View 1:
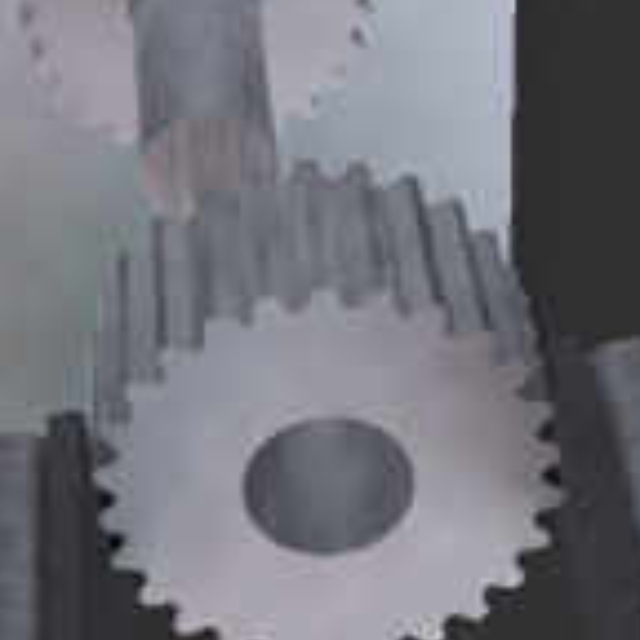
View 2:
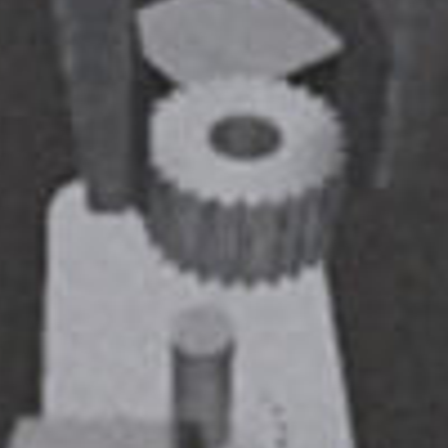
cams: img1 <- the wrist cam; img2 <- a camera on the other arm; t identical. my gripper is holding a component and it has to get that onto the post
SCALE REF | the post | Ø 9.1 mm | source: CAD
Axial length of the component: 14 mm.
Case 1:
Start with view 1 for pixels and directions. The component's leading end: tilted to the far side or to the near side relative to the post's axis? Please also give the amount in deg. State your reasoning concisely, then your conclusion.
If it were straight, the component would be seen about 36° from end-on
It's seen about 34° from end-on
Its back end leans 36 - 34 = 2° to the near side, so its leading end points to the far side
=> far side, 2 deg
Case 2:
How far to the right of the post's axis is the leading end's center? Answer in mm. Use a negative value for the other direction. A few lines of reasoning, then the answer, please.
Leading end at (310, 349), post at (209, 173)
Gap along the axis ≈ 21.1 mm
Pushed straight on, it lands at (286, 163)
Its miss has a component of 77.1 px right
Scale that way ≈ 15.33 px/mm
Offset = 77.1 / 15.33 = 5.0 mm
=> 5.0
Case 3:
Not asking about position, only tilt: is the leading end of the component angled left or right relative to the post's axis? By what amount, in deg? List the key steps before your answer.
Leading end at (310, 349)
10 mm back along its center line: (323, 446)
If it were straight, that would be at (323, 452)
The difference has a component of 0.1 px left
At about 18.0 px/mm, that's 0.1 / 18.0 = 0.0 mm
Its back end leans asin(0.0 / 10) = 0° that way
=> 0 deg
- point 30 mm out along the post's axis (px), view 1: (232, 450)
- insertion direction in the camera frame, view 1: [0.00, -0.58, 0.81]
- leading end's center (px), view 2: (242, 219)
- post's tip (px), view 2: (202, 329)
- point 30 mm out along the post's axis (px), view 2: (204, 172)
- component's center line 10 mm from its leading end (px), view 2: (244, 161)
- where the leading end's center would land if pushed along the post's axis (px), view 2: (238, 326)
